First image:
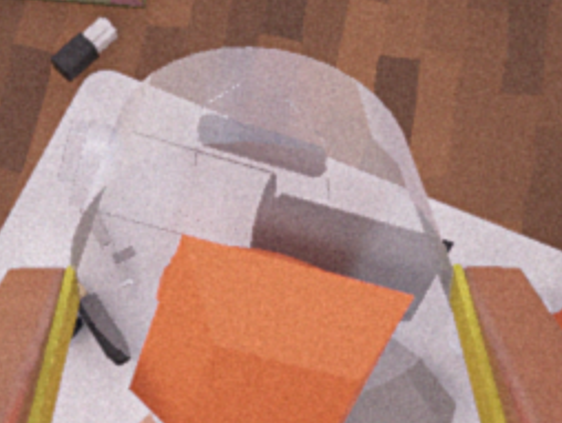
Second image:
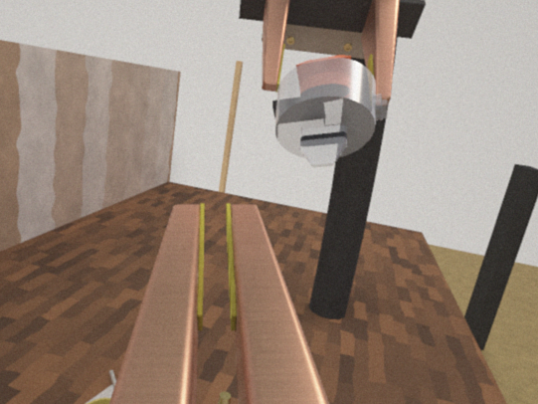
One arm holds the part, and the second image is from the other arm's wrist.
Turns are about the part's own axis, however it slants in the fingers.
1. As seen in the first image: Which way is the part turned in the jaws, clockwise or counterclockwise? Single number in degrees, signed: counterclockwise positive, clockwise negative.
-19
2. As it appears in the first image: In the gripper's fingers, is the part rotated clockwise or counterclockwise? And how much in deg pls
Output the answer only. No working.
Clockwise, 19°
